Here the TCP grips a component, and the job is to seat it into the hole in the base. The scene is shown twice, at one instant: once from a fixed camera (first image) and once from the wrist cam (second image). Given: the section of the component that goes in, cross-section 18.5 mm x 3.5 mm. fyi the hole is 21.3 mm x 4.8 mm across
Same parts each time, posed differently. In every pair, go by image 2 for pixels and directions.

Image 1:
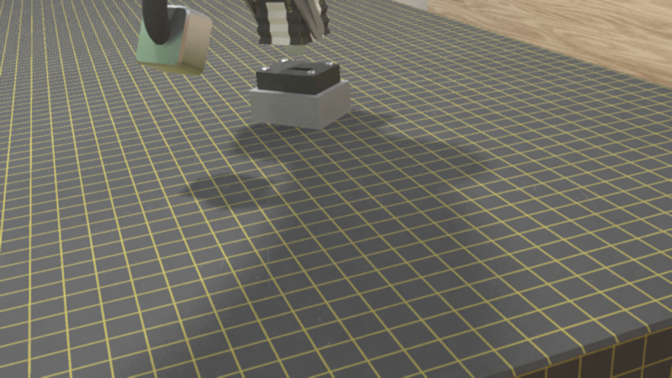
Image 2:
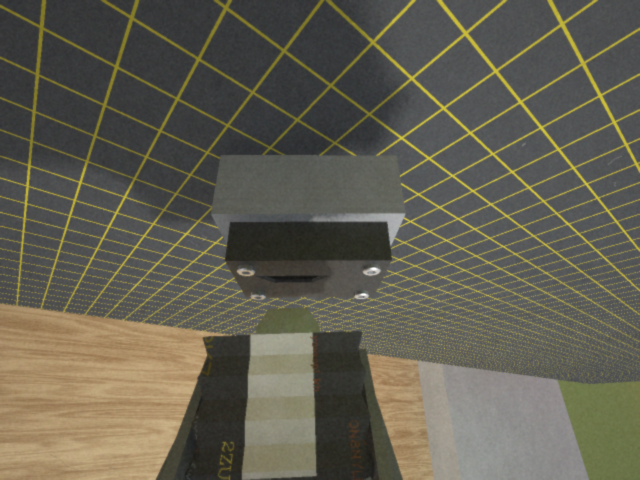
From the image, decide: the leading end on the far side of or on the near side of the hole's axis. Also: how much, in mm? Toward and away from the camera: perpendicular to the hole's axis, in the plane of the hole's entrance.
6.0 mm to the near side
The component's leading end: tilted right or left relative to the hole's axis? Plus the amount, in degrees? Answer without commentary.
1° left
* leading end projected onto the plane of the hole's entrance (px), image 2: (289, 272)
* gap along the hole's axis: 12.1 mm

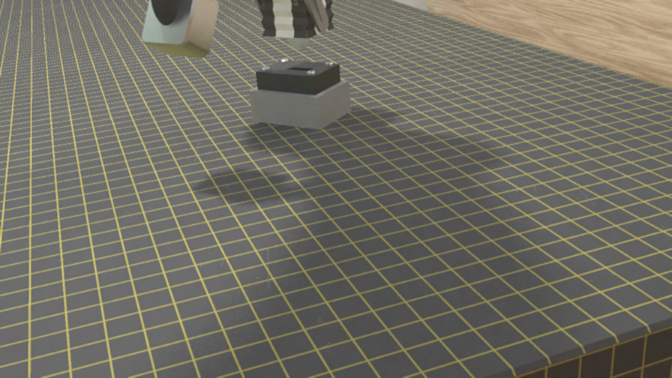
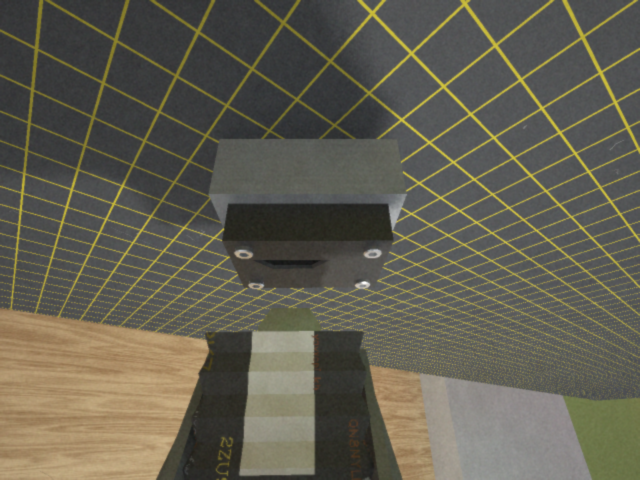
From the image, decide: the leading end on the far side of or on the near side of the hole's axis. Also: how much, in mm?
0.0 mm
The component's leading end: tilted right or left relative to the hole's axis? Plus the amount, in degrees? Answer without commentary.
0°
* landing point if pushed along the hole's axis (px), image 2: (292, 264)
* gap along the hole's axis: 15.4 mm

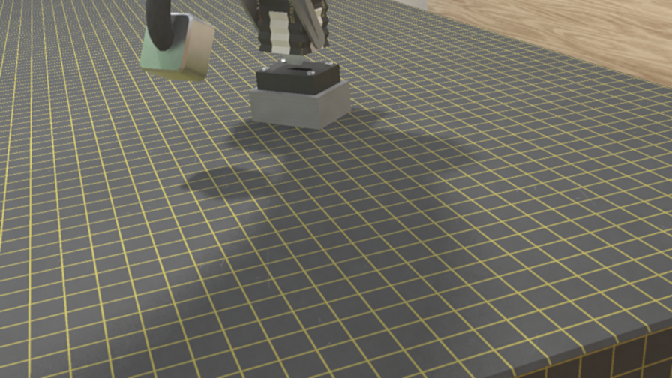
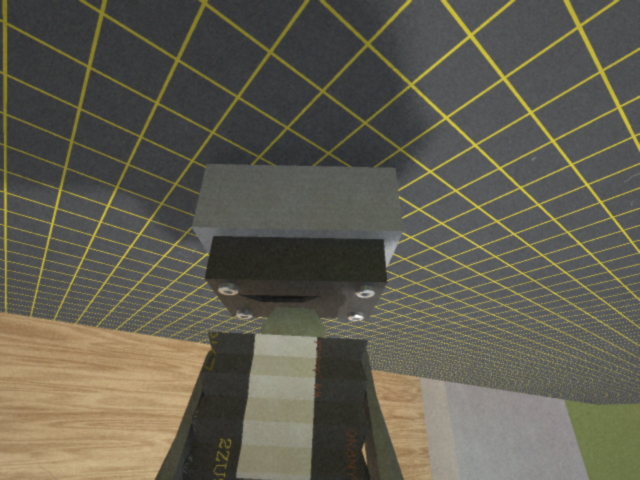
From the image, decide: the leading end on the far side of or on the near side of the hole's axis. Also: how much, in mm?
1.5 mm to the near side
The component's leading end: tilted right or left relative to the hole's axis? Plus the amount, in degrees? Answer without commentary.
2° right
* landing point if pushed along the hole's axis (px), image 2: (295, 298)
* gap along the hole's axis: 3.5 mm
